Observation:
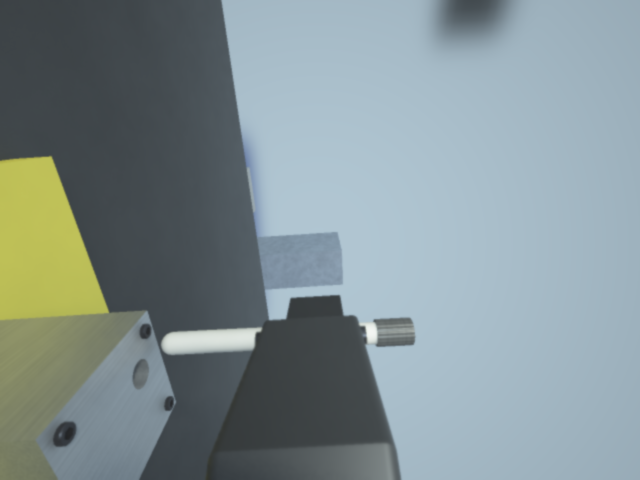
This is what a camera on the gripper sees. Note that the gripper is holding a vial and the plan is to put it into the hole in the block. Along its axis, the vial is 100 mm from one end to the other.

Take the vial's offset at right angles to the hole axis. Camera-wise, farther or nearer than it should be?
Farther
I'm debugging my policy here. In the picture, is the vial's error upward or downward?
Upward
